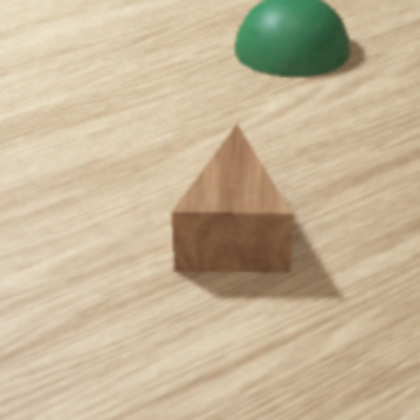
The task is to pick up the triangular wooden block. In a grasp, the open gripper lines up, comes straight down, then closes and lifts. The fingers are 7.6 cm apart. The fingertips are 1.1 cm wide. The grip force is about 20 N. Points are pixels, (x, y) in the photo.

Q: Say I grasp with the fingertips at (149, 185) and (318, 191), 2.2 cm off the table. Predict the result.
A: It's held firmly, and lifts cleanly.
